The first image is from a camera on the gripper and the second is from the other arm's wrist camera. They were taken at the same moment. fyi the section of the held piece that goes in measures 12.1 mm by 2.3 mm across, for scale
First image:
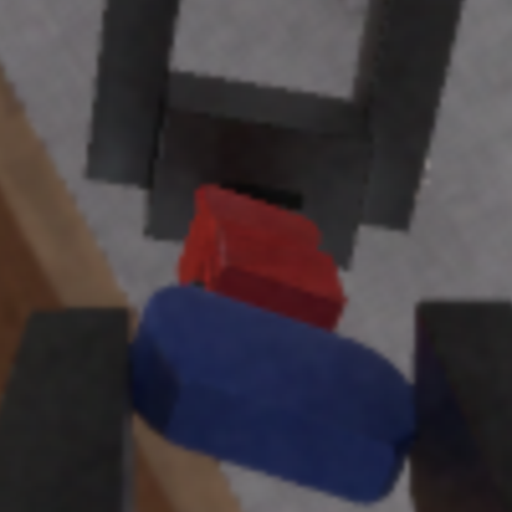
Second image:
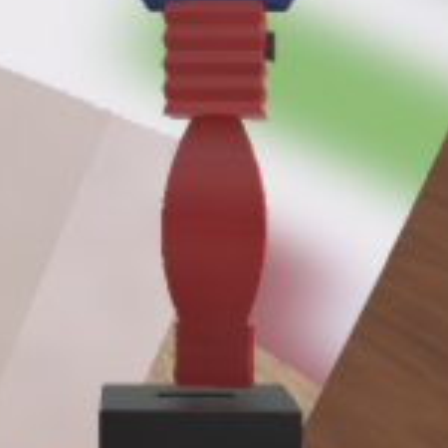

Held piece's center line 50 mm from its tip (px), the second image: (217, 54)
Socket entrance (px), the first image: (260, 195)
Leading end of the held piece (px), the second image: (213, 385)
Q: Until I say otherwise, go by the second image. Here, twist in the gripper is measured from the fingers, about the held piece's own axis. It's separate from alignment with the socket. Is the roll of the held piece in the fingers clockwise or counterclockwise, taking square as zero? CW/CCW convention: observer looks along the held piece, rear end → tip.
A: Clockwise
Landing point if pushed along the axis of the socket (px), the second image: (213, 392)
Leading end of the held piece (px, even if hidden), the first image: (239, 204)
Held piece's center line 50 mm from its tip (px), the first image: (259, 319)
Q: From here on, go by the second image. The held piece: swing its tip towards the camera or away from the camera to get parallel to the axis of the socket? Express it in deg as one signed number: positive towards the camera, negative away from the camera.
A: 0
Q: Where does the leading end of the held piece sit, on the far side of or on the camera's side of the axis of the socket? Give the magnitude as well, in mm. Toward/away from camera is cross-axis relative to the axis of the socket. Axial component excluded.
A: Far side, 1.8 mm
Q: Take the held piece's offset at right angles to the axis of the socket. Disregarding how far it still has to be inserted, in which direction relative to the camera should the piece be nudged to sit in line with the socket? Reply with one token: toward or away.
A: toward
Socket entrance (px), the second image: (195, 395)
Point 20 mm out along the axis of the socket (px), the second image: (197, 262)
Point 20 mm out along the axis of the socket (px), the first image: (269, 235)
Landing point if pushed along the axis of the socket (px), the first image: (238, 202)
